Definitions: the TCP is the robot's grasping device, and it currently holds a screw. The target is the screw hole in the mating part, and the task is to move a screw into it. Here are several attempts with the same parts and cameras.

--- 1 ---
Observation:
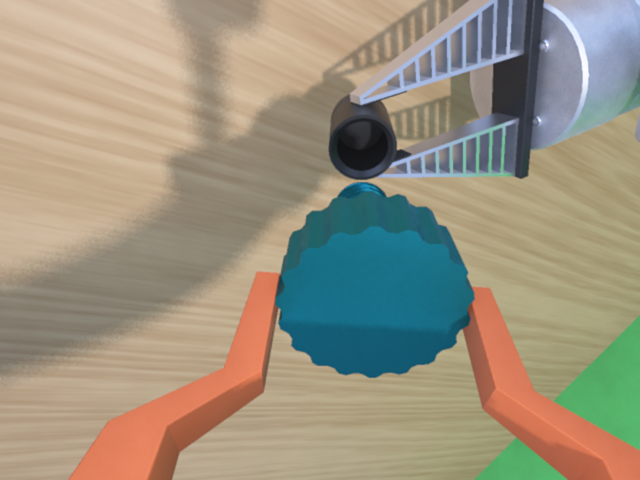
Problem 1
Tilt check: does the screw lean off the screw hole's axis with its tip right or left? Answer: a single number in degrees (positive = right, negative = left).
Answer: -0.8
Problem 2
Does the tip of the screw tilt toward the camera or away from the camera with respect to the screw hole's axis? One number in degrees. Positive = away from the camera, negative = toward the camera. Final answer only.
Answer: +1.3
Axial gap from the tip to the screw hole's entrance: 28 mm

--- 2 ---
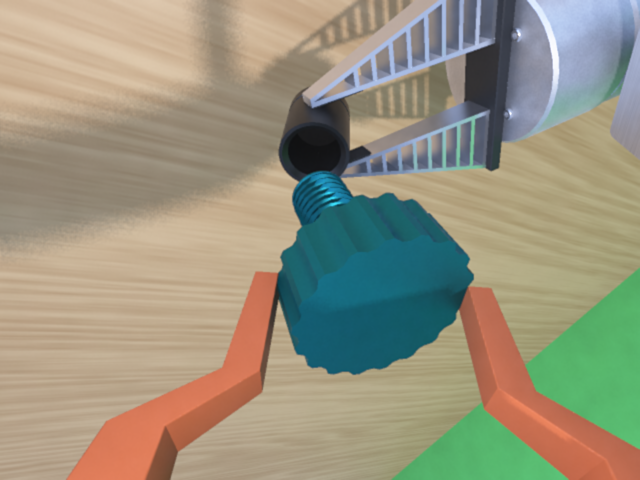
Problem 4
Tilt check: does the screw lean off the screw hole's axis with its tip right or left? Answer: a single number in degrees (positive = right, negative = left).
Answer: -20.3
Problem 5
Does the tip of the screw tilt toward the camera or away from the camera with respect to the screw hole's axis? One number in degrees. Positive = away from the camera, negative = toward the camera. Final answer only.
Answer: +5.1
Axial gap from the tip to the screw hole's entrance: 23 mm

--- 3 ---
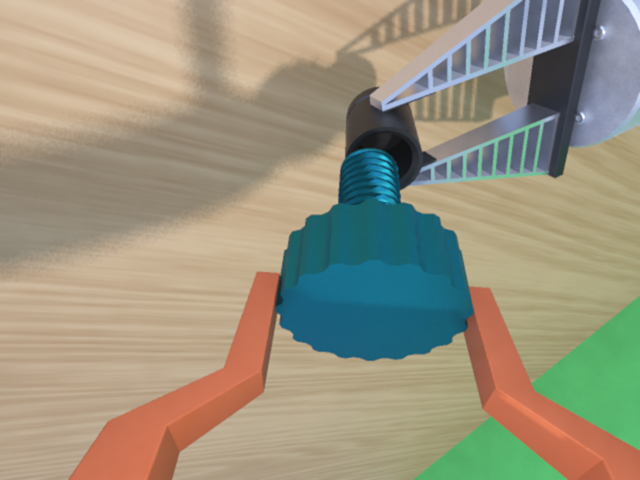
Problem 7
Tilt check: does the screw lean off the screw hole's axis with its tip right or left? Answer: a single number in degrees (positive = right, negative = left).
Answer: +1.6
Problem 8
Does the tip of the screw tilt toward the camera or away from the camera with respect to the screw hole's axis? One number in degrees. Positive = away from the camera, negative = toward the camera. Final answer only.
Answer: -8.1
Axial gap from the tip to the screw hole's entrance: 10 mm

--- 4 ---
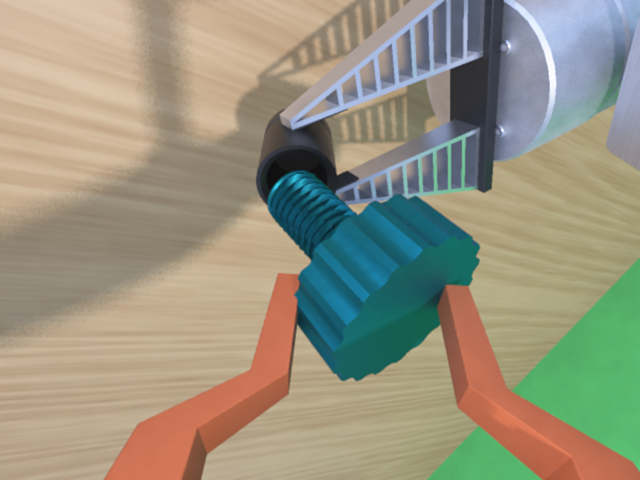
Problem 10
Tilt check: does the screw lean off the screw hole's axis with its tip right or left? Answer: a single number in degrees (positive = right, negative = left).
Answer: -32.7
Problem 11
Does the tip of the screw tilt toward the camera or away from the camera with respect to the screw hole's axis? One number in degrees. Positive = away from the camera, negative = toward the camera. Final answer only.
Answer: -4.9
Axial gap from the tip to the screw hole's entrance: 6 mm

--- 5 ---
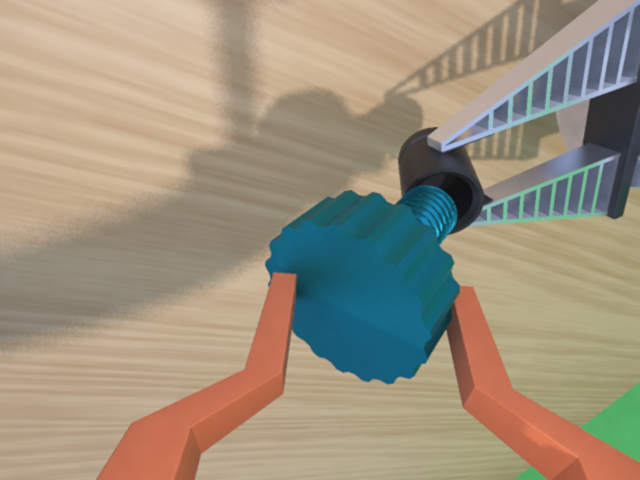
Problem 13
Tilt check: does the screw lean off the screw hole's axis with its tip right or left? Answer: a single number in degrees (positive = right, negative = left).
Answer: +26.8
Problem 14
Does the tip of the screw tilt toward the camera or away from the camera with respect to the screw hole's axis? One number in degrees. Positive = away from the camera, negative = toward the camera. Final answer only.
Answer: +12.0
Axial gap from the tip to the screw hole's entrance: 6 mm

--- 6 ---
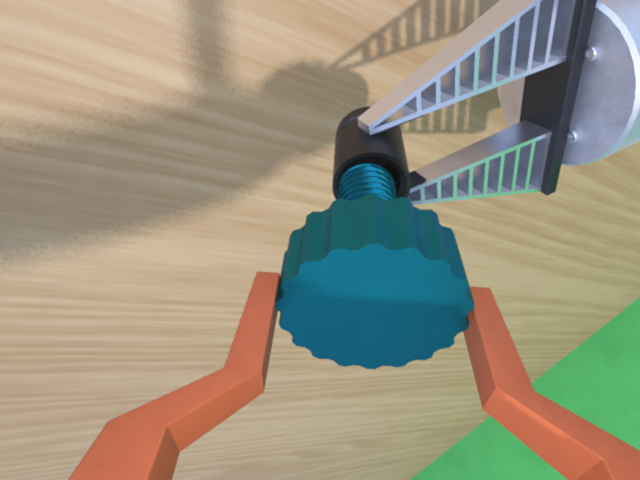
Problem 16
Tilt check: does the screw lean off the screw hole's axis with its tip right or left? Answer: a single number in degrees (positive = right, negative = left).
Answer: -0.1
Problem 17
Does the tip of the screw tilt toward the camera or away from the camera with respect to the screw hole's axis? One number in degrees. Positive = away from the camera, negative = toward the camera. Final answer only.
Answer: +0.4
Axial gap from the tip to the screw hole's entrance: 2 mm

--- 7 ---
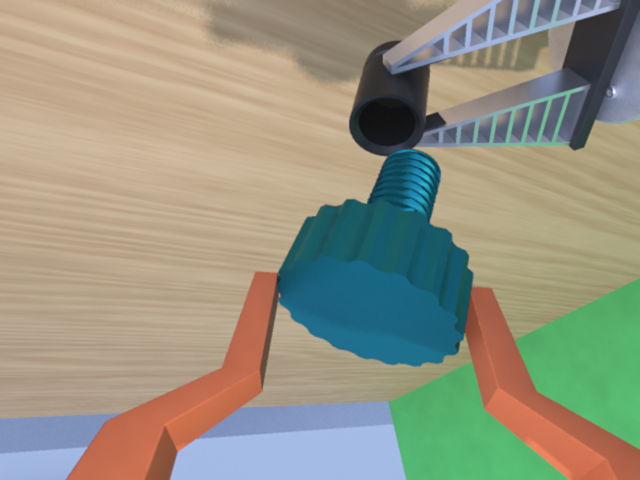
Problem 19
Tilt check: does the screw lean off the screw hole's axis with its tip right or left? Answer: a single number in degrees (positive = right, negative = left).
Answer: +7.9
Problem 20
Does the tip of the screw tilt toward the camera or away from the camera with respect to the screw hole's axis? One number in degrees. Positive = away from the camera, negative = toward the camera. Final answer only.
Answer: +1.7
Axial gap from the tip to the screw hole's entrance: 23 mm
